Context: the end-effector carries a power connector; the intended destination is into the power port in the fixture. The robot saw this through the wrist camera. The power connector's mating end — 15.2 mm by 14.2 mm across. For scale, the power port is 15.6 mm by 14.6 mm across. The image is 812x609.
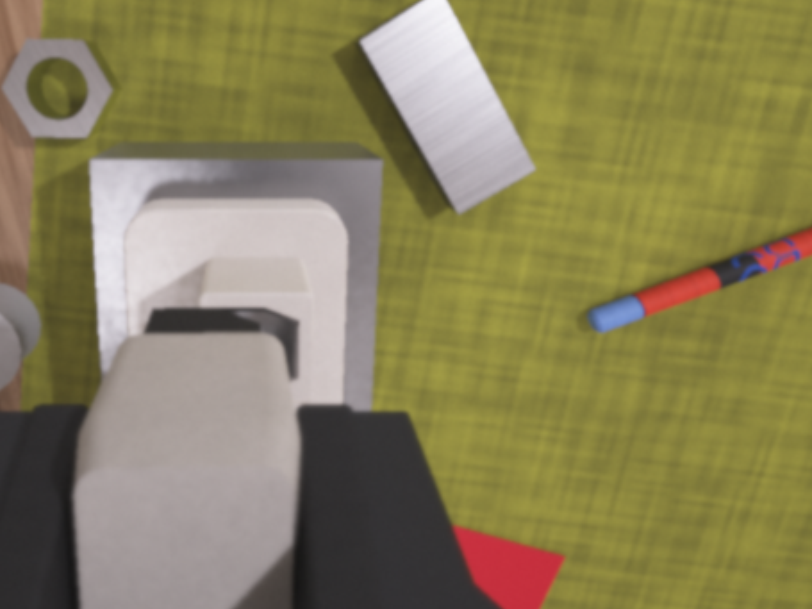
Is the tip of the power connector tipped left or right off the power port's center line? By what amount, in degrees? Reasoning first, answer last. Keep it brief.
Tip at [207, 360]
30 mm back along its center line: [192, 503]
If it were straight, that would be at [184, 509]
The difference has a component of 8.3 px right
At about 11.27 px/mm, that's 8.3 / 11.27 = 0.7 mm
Its tail end leans asin(0.7 / 30) = 1° that way, so its tip points left
=> Left, 1°
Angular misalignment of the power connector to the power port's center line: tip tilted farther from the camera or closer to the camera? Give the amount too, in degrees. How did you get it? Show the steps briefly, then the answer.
If it were straight, the power connector would be seen about 26° from end-on
It's seen about 25° from end-on
Its tail end leans 26 - 25 = 1° closer to the camera, so its tip points farther from the camera
=> Farther, 1°
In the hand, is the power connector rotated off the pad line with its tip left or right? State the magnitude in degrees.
Left, 1°
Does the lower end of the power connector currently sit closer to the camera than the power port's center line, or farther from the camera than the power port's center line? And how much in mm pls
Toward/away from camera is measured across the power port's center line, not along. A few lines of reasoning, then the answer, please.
Tip at [207, 360], power port at [256, 349]
Gap along the axis ≈ 33.6 mm
Pushed straight in, it lands at [219, 280]
Its miss has a component of 67.6 px closer to the camera
Scale that way ≈ 5.0 px/mm
Offset = 67.6 / 5.0 = 13.5 mm
=> Closer, 13.5 mm
